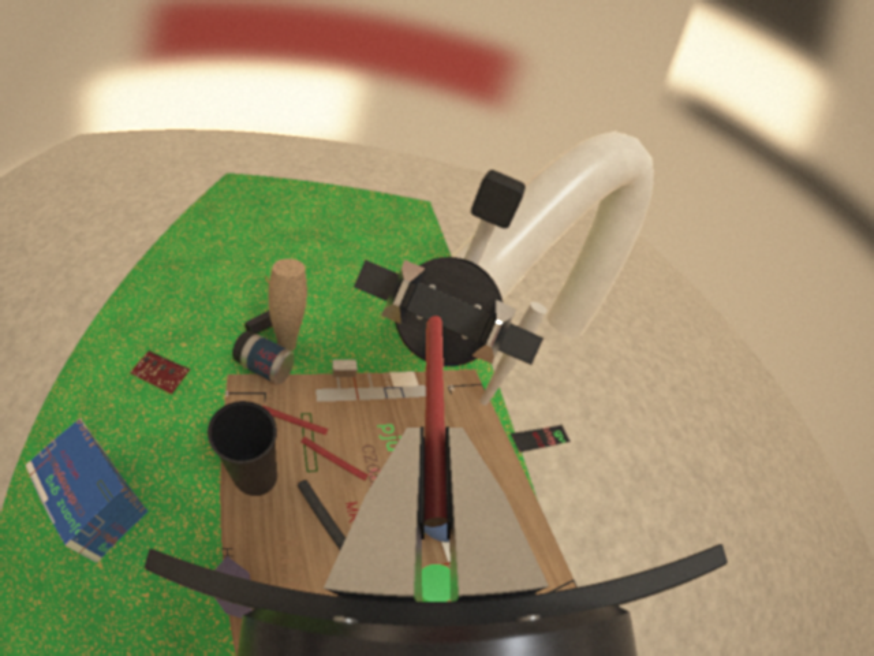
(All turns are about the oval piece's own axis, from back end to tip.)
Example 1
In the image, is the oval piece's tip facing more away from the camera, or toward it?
away
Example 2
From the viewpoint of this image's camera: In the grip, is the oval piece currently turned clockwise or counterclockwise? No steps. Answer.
clockwise
